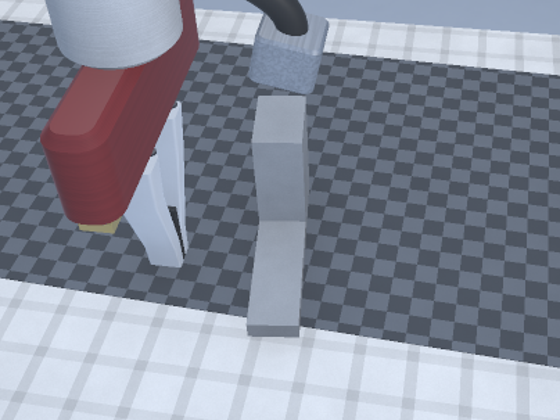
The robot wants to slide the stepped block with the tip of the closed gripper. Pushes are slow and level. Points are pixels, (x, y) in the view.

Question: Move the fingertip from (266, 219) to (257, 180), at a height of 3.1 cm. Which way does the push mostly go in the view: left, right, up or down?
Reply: up

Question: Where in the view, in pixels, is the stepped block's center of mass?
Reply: (281, 187)

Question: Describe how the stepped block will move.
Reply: It slides, and turns clockwise by about 5° (seen from above).
